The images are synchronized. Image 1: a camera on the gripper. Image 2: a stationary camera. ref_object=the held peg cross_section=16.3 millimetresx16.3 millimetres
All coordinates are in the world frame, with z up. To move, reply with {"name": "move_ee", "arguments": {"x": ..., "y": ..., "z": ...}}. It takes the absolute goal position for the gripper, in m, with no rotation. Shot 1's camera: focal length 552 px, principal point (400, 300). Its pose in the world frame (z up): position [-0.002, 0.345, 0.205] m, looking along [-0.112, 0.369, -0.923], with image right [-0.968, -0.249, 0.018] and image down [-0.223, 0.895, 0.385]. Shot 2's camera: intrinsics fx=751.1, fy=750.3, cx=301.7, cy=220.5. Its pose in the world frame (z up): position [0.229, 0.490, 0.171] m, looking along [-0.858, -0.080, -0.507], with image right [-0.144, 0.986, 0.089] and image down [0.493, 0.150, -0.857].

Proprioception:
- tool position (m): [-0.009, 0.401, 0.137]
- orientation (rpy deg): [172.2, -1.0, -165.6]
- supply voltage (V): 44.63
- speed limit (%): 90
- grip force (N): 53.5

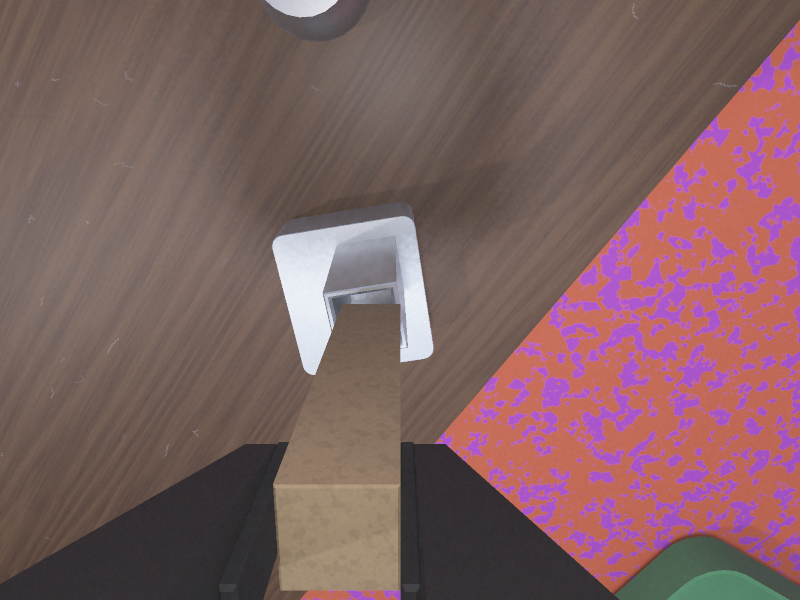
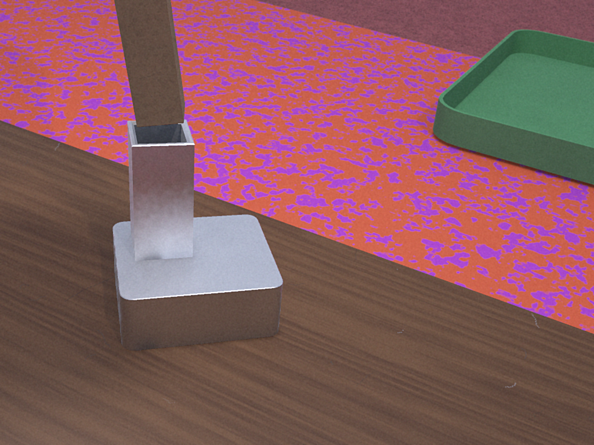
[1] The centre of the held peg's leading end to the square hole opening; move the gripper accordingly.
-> {"name": "move_ee", "arguments": {"x": -0.007, "y": 0.401, "z": 0.132}}
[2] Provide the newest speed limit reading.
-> 90%
